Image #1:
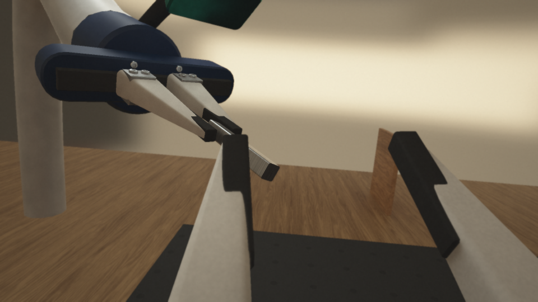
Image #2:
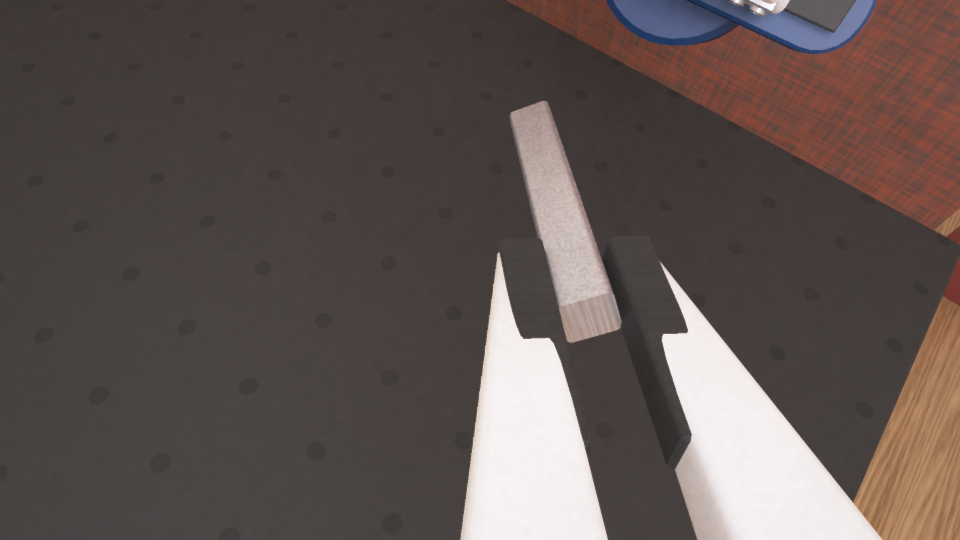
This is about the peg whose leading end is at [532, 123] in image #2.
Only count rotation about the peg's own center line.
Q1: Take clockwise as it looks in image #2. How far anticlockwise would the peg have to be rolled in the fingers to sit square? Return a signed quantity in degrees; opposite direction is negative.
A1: -22
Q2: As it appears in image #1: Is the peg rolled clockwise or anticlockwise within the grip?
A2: Clockwise
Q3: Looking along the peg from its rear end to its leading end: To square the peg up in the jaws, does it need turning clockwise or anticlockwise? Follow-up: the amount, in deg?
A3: 22 degrees clockwise
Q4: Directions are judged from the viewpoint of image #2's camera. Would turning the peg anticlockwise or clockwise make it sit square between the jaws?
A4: Clockwise
